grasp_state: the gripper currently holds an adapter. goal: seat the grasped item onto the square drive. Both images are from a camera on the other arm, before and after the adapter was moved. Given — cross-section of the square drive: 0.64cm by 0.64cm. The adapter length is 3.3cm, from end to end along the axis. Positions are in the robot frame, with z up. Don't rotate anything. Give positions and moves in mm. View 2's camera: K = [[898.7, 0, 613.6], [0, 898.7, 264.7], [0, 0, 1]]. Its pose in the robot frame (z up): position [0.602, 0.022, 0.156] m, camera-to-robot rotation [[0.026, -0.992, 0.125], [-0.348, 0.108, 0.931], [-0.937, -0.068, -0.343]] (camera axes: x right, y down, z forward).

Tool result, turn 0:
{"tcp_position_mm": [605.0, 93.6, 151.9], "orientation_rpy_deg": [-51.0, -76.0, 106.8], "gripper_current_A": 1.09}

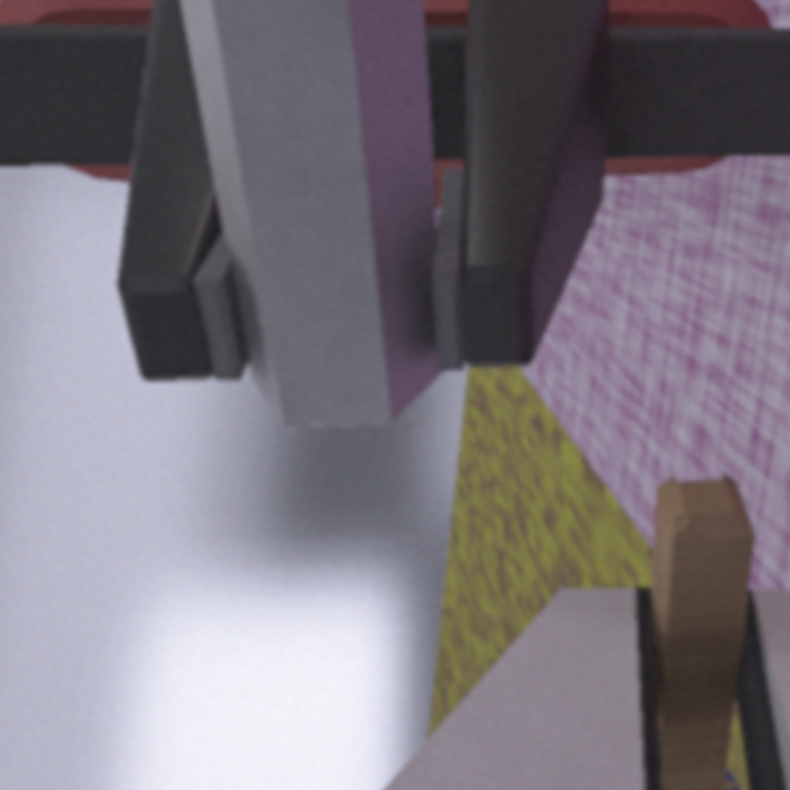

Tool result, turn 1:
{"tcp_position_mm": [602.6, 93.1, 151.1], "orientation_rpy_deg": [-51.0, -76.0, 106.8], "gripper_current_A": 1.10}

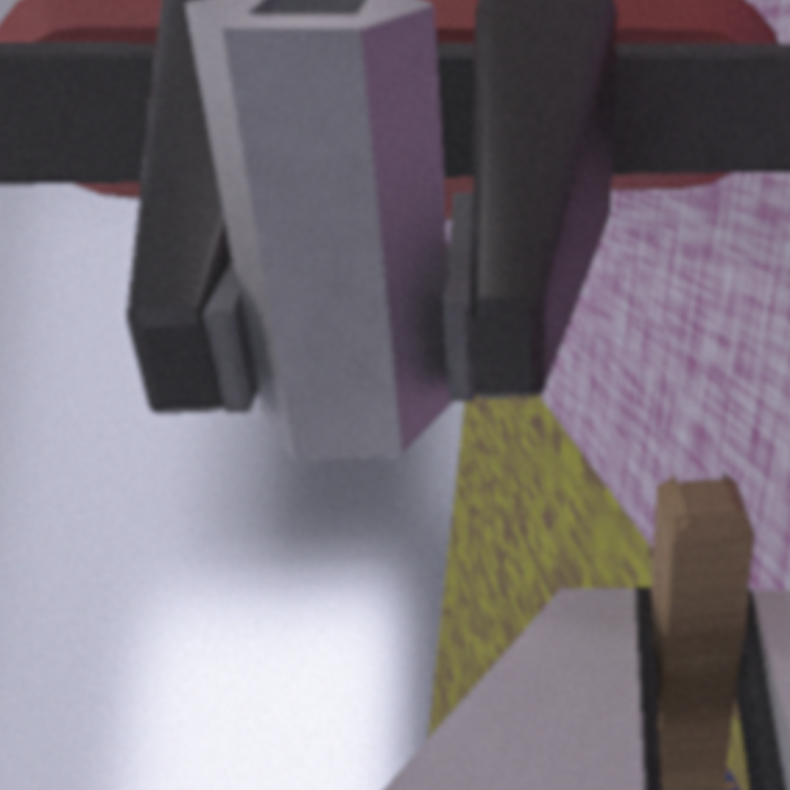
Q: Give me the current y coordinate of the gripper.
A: 93.1 mm

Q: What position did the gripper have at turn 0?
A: [605.0, 93.6, 151.9]
